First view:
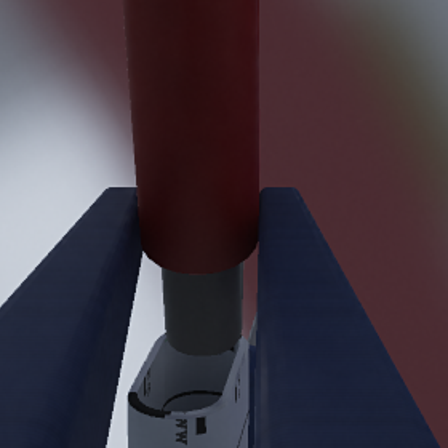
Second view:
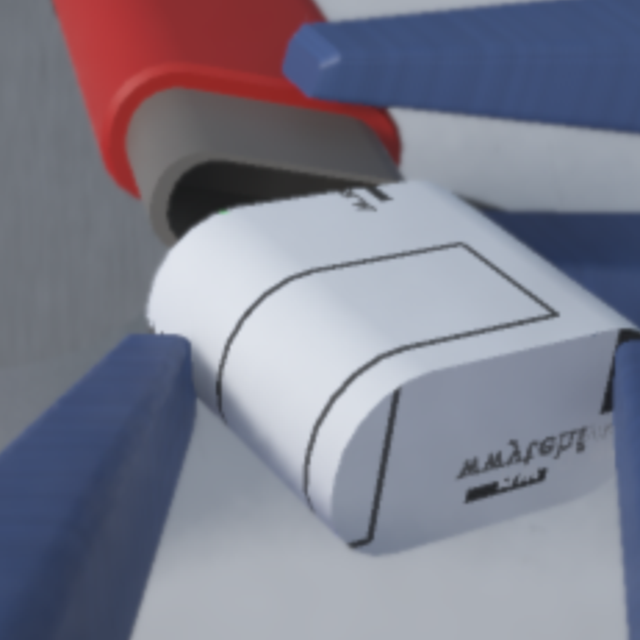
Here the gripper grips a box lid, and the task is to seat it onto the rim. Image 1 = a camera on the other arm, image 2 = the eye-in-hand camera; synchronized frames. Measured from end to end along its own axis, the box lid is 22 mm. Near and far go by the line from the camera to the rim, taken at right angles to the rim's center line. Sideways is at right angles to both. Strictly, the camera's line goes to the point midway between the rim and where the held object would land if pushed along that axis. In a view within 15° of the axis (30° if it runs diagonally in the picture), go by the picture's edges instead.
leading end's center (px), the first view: [190, 366]
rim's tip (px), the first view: [206, 287]
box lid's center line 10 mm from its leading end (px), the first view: [191, 440]
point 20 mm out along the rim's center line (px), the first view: [210, 406]
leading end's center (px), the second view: [311, 274]
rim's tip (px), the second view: [289, 217]
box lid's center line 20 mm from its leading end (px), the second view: [488, 423]
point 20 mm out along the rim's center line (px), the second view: [351, 342]
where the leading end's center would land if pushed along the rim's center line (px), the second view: [266, 182]
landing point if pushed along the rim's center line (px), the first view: [186, 273]
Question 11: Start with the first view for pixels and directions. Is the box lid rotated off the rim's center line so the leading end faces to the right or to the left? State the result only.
right
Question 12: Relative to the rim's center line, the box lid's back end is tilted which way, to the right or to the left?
left
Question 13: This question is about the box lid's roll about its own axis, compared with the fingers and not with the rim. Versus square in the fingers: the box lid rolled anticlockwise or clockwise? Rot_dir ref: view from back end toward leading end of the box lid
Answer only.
clockwise
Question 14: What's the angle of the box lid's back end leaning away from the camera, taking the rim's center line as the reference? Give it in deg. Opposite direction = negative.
-21
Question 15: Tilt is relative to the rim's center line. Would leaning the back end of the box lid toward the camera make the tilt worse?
Yes
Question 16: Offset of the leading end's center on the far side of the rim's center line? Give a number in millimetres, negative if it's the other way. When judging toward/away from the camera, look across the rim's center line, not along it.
3
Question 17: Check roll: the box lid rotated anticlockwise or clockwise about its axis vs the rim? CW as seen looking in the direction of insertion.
anticlockwise
